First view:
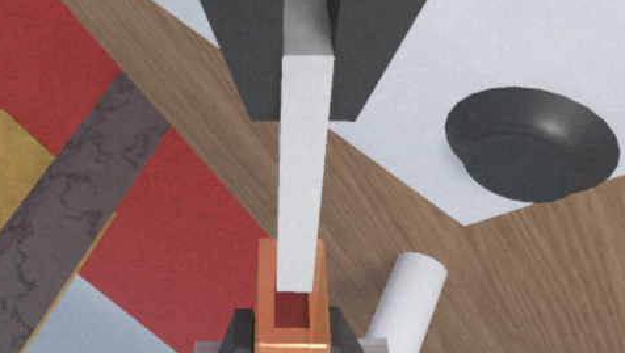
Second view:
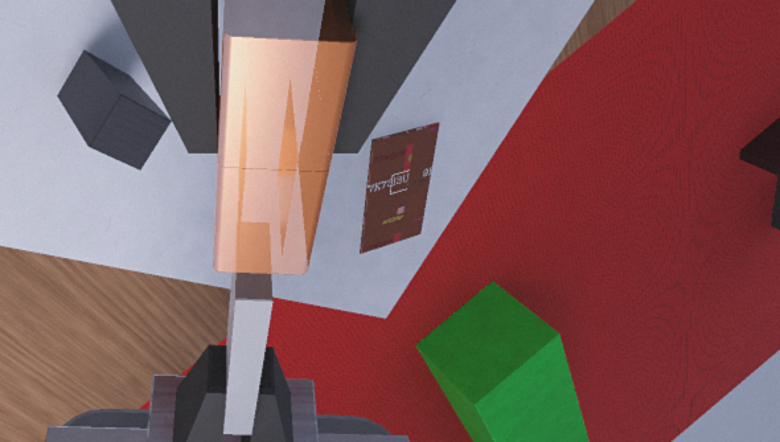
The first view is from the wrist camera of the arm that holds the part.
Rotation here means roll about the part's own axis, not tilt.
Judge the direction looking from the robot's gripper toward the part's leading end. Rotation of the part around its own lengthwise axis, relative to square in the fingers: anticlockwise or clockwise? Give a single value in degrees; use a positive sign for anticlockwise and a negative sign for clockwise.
0
